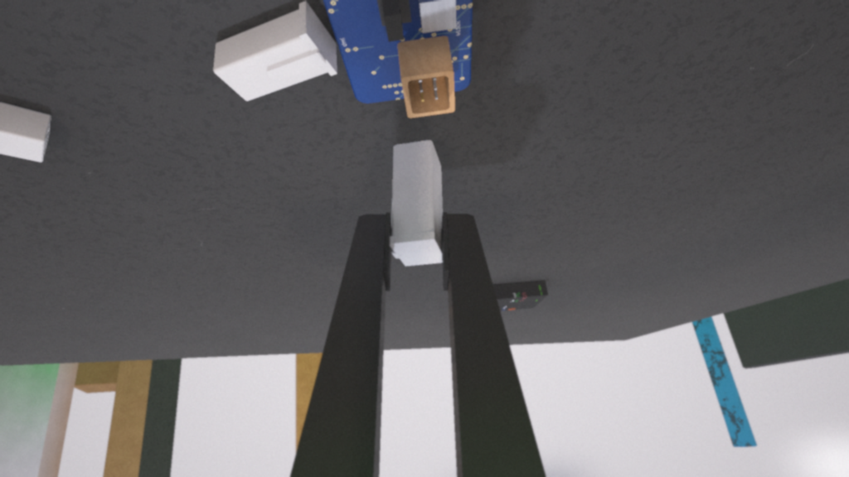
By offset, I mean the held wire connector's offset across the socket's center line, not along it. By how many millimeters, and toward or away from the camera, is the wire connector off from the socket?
3 mm away from the camera.

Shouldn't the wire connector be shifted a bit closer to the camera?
Yes

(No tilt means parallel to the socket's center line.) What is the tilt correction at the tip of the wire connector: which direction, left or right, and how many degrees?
Left, 5°

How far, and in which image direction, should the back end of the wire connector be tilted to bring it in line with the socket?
5° to the right

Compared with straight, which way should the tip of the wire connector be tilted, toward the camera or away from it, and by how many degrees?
Toward the camera, 2°

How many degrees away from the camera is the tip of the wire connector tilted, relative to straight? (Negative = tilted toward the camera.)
2°

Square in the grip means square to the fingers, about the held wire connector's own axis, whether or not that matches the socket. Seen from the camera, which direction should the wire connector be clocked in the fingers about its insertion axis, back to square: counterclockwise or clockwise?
clockwise

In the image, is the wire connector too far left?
Yes

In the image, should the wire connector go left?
No

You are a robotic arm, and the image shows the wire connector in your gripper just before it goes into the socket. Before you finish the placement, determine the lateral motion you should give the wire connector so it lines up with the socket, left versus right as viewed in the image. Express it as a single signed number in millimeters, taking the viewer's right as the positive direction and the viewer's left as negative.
+5 mm

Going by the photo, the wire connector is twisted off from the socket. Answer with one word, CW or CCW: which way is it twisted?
CCW

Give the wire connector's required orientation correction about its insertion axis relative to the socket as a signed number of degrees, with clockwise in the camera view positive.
8°
